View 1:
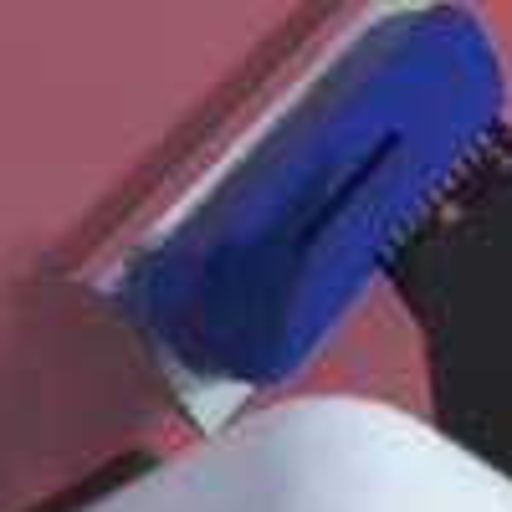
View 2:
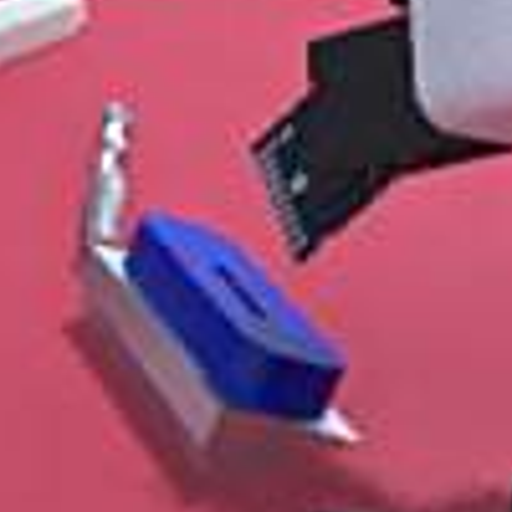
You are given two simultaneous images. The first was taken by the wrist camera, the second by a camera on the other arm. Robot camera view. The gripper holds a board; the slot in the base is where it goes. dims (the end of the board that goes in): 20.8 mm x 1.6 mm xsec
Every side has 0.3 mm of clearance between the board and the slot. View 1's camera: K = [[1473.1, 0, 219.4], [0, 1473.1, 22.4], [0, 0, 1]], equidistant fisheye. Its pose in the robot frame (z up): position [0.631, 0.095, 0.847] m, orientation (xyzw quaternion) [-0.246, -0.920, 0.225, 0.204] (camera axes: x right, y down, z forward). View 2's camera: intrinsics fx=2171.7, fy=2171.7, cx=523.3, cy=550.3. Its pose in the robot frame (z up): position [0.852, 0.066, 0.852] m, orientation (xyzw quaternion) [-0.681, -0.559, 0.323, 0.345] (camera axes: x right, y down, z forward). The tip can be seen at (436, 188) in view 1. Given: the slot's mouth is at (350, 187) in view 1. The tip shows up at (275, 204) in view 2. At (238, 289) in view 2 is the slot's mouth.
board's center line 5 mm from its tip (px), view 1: (452, 206)
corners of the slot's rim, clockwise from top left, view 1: (394, 125), (403, 139), (303, 253), (293, 238)
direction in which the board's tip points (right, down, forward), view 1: [-0.21, -0.29, 0.93]
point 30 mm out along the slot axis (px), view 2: (310, 113)
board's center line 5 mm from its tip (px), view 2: (294, 187)
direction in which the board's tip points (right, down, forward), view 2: [-0.65, 0.43, 0.62]
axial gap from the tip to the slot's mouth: 15 mm
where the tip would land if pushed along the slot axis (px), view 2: (240, 292)
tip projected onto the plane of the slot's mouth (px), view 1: (344, 193)
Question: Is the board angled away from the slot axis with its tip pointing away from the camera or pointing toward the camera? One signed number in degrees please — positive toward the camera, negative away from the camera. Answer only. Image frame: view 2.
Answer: -29
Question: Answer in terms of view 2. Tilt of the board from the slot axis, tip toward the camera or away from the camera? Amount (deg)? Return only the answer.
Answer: away, 29°
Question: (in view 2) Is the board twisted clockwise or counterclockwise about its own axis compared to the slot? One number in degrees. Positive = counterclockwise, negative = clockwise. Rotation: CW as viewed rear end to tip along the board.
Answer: 20
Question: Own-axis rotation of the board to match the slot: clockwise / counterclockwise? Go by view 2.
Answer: clockwise
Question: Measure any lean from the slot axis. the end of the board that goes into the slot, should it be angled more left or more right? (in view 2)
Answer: right
